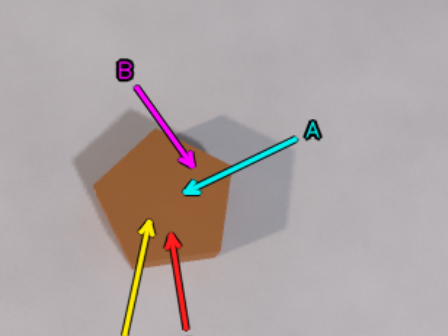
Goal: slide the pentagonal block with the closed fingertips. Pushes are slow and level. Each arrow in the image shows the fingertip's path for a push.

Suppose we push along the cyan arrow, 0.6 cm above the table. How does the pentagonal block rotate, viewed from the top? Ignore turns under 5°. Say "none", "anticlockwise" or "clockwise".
none
